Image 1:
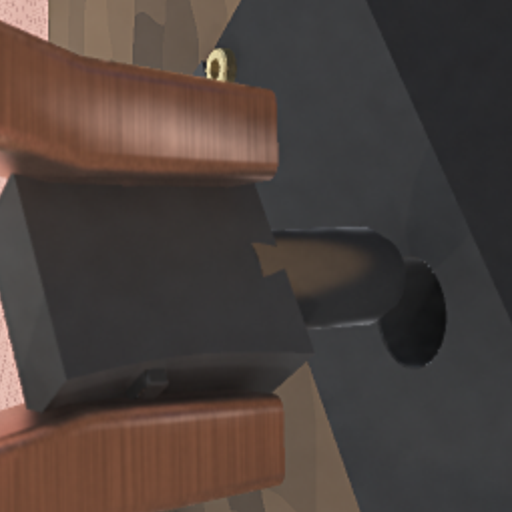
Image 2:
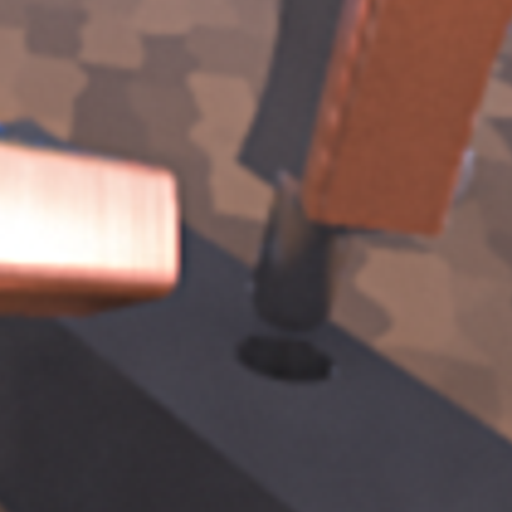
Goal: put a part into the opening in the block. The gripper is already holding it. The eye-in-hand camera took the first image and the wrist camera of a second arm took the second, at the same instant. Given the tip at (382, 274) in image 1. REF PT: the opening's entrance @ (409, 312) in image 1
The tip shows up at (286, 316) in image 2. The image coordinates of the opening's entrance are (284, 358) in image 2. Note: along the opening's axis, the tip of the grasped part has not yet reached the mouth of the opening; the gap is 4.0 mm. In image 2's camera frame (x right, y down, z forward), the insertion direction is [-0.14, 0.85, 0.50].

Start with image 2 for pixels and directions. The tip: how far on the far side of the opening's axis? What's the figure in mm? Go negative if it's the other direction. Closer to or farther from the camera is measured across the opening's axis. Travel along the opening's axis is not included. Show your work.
Image 2: tip at (286, 316), opening at (284, 358)
Image 1: tip at (382, 274), opening at (409, 312)
Let g be the gap along the axis, d the offset away from image 2's camera, and s the offset to the right in image 2
s ≈ -1.0 mm
In image 2 it looks 5.7 mm out along the axis: 0.91 g + 0.42 d = 5.7
In image 1 it looks -4.8 mm across the axis (down is positive): -0.96 d + 0.28 s = -4.8
Solving: g = 4.1 mm, d = 4.7 mm
So: 4.7
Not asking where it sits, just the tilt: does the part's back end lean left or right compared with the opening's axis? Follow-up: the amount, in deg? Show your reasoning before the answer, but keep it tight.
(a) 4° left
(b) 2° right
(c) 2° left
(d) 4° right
Tip at (286, 316)
10 mm back along its center line: (304, 249)
If it were straight, that would be at (301, 248)
The difference has a component of 3.2 px right
At about 7.57 px/mm, that's 3.2 / 7.57 = 0.4 mm
Its back end leans asin(0.4 / 10) = 2° that way, so its tip points left
So: b
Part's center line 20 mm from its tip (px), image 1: (240, 283)
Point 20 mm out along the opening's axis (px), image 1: (269, 321)
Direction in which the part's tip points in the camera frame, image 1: [0.87, -0.05, 0.50]
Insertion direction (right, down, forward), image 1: [0.89, -0.03, 0.46]
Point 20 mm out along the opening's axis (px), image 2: (315, 220)
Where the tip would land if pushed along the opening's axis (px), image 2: (280, 342)
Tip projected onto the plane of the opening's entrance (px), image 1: (409, 272)
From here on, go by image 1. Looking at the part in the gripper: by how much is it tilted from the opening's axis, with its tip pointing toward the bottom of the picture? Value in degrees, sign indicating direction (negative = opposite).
-1
